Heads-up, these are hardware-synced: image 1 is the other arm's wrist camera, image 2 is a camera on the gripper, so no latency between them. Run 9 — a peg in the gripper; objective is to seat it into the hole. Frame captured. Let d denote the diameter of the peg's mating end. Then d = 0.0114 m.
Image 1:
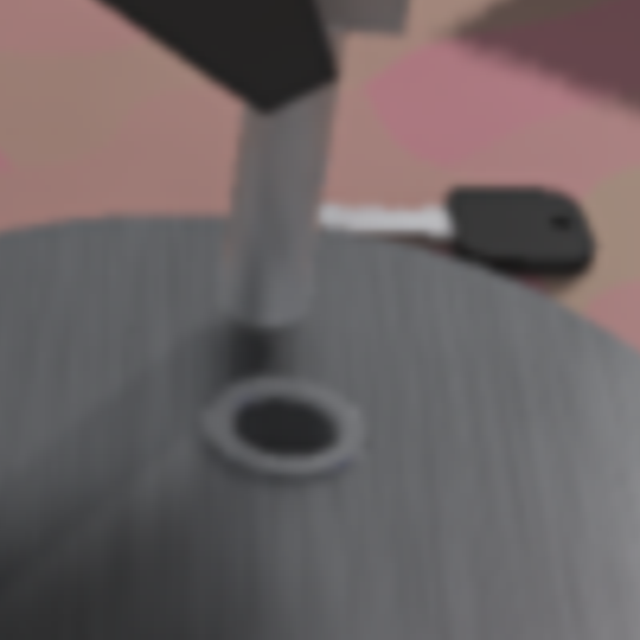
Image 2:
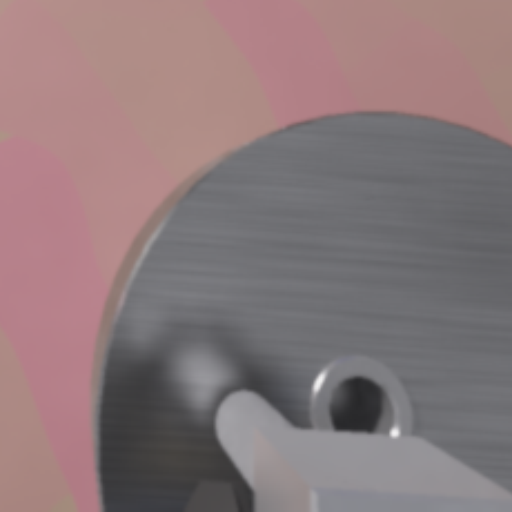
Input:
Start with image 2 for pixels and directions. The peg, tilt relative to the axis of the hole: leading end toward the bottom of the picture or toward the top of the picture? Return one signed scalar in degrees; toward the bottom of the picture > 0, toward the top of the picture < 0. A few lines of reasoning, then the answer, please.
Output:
Leading end at (245,425)
30 mm back along its center line: (302,489)
If it were straight, that would be at (299,489)
The difference has a component of 0.3 px toward the top of the picture
At about 8.26 px/mm, that's 0.3 / 8.26 = 0.0 mm
Its tail end leans asin(0.0 / 30) = 0° that way
=> 0
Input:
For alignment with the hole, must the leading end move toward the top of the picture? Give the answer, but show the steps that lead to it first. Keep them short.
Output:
Leading end at (245,425), hole at (363,414)
Gap along the axis ≈ 2.3 mm
Pushed straight in, it lands at (242,421)
Its miss has a component of 5.3 px toward the bottom of the picture
Scale that way ≈ 6.0 px/mm
Offset = 5.3 / 6.0 = 0.9 mm
=> yes
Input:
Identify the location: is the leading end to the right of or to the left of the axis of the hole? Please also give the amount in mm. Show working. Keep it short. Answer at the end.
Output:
Leading end at (245,425), hole at (363,414)
Gap along the axis ≈ 2.3 mm
Pushed straight in, it lands at (242,421)
Its miss has a component of 121.4 px to the left
Scale that way ≈ 5.1 px/mm
Offset = 121.4 / 5.1 = 23.8 mm
=> left, 23.8 mm
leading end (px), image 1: (262,301)
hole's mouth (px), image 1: (285,422)
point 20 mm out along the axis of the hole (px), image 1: (305,280)
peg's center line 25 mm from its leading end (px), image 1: (286,126)
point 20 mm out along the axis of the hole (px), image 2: (416,450)
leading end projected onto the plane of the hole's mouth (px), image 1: (260,316)
